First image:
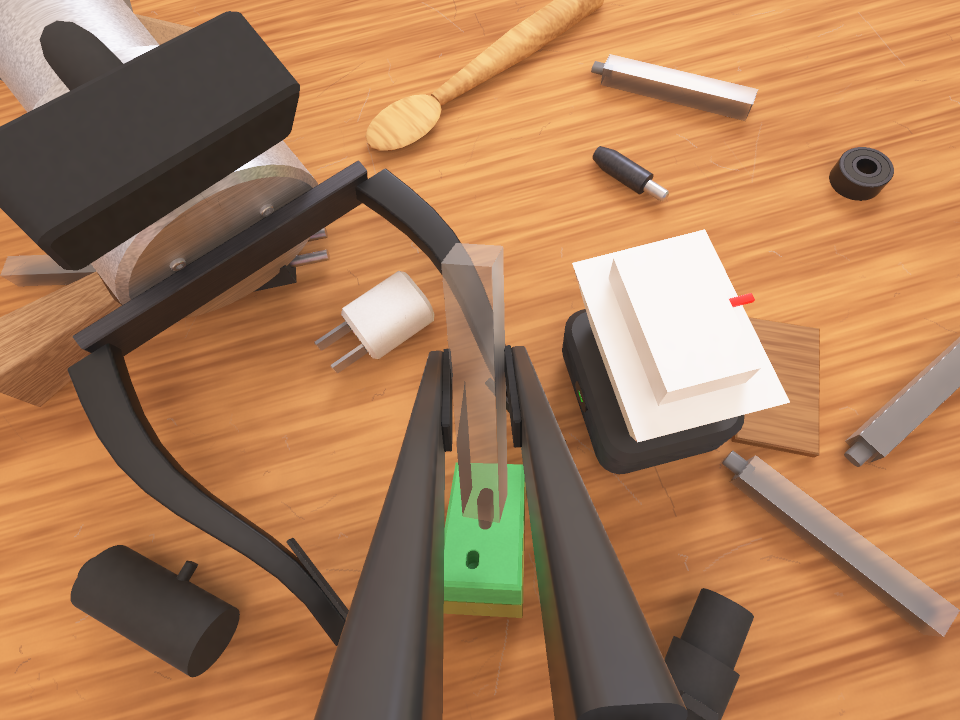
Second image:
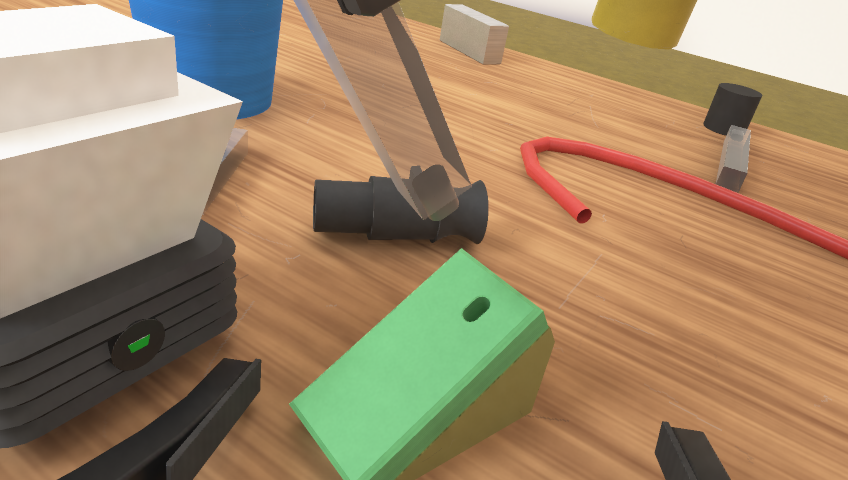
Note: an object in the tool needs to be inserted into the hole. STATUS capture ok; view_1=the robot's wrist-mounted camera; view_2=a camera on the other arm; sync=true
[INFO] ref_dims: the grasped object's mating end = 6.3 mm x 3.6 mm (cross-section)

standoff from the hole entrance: 24.0 mm
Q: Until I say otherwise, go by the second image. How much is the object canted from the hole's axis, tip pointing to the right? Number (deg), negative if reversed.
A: +1.1
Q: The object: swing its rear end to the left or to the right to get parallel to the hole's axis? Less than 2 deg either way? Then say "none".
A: none
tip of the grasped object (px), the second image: (444, 209)
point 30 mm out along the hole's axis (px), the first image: (467, 491)
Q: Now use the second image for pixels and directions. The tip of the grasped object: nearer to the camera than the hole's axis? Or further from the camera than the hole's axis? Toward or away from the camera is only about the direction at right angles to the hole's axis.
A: further
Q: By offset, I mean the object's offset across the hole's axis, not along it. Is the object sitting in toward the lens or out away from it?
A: out
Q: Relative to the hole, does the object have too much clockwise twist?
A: Yes.
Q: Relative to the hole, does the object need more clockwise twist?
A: No.
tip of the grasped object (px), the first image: (486, 520)
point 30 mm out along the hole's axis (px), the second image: (434, 220)
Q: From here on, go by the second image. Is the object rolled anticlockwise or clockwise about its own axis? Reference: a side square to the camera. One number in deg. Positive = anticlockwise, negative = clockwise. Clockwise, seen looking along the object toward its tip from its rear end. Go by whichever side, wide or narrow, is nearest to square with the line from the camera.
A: +12.6
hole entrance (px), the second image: (476, 308)
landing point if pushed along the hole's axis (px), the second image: (475, 279)
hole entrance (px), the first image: (472, 559)
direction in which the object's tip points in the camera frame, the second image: [0.32, 0.57, 0.76]
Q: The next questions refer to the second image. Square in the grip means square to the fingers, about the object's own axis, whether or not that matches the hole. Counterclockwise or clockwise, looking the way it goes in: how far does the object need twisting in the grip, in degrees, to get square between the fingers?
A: counterclockwise, 16.4 degrees
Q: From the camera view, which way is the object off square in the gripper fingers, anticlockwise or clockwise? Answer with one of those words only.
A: clockwise
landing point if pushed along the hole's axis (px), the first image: (489, 573)
